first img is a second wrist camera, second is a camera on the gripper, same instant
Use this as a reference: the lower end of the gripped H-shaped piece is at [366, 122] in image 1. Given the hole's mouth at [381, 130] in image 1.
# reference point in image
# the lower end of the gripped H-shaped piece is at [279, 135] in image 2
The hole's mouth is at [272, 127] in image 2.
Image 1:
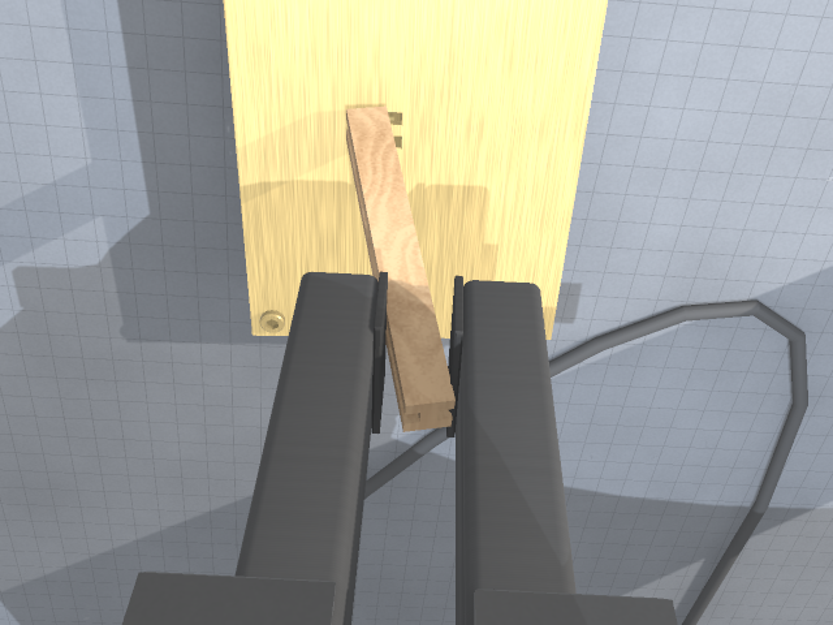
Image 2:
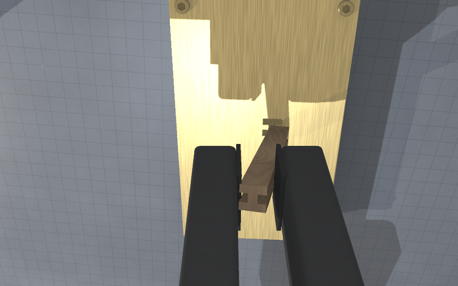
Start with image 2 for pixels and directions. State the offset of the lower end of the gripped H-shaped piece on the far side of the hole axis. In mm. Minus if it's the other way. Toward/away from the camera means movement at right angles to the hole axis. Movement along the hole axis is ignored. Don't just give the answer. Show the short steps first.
Image 2: tip at [279, 135], hole at [272, 127]
Image 1: tip at [366, 122], hole at [381, 130]
Let g be the gap along the axis, d the offset away from image 2's camera, and s the offset to the right in image 2
s ≈ 3.0 mm
In image 2 it looks 3.6 mm out along the axis: 0.46 g + 0.89 d - 0.01 s = 3.6
In image 1 it looks -1.6 mm out along the axis: 0.5 g - 0.86 d + 0.09 s = -1.6
Solving: g = 1.7 mm, d = 3.2 mm
So: 3.2

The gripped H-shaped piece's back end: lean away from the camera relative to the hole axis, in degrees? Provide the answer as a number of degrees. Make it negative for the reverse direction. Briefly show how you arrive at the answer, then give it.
Tip at [279, 135]
50 mm back along its center line: [264, 171]
If it were straight, that would be at [284, 199]
The difference has a component of 26.6 px toward the camera
At about 2.27 px/mm, that's 26.6 / 2.27 = 11.7 mm
Its back end leans asin(11.7 / 50) = 14° that way, so its tip points away from the camera
So: -14

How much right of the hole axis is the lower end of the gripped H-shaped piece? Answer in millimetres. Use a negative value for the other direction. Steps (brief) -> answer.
Tip at [279, 135], hole at [272, 127]
Gap along the axis ≈ 1.8 mm
Pushed straight in, it lands at [279, 133]
Its miss has a component of 6.5 px right
Scale that way ≈ 2.15 px/mm
Offset = 6.5 / 2.15 = 3.0 mm
So: 3.0

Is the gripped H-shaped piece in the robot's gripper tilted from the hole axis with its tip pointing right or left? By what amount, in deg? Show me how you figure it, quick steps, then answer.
Tip at [279, 135]
50 mm back along its center line: [264, 171]
If it were straight, that would be at [284, 199]
The difference has a component of 18.6 px left
At about 2.77 px/mm, that's 18.6 / 2.77 = 6.7 mm
Its back end leans asin(6.7 / 50) = 8° that way, so its tip points right
So: 8 deg right
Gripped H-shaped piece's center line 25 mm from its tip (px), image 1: [384, 207]
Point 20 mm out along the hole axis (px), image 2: [273, 149]
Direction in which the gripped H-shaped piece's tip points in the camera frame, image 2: [0.22, -0.28, 0.94]
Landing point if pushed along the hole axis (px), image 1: [366, 118]
